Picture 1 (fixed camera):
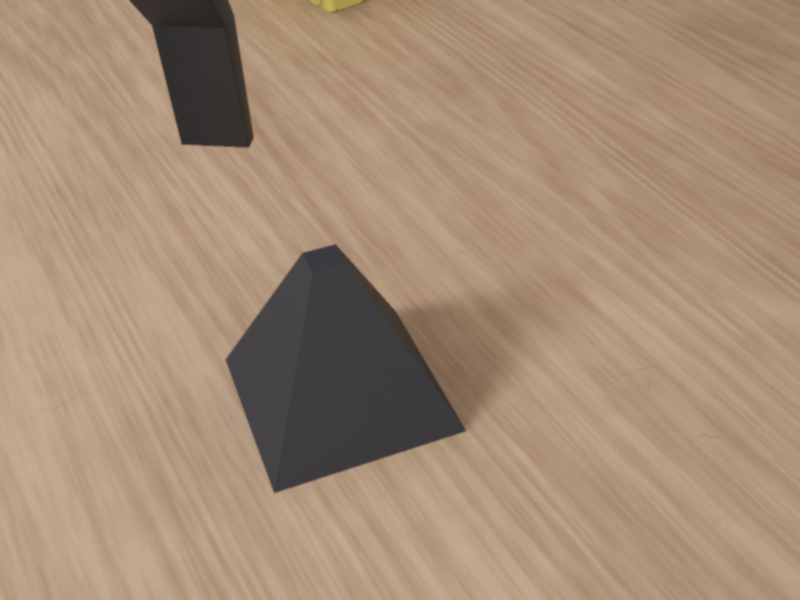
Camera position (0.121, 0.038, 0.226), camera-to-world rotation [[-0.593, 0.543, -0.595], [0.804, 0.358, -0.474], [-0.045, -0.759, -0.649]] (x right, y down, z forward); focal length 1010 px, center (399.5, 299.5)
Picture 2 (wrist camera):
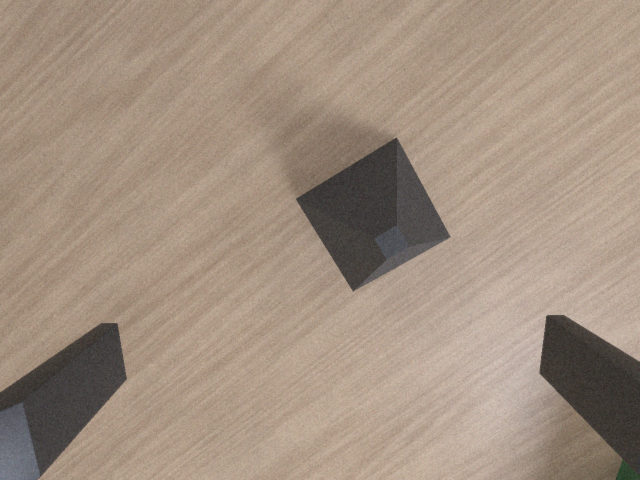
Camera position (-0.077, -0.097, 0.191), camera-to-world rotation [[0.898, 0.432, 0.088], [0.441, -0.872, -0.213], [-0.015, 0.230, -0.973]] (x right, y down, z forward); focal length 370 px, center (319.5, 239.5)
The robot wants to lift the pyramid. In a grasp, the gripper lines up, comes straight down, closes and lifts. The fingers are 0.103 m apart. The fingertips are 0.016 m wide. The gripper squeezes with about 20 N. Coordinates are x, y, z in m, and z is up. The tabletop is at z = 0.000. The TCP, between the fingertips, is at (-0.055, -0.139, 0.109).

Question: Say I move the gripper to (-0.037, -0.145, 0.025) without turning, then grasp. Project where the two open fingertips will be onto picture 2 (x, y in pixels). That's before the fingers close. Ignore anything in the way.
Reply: (248, 285) and (466, 281)

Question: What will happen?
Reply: It slips out as the fingers close.
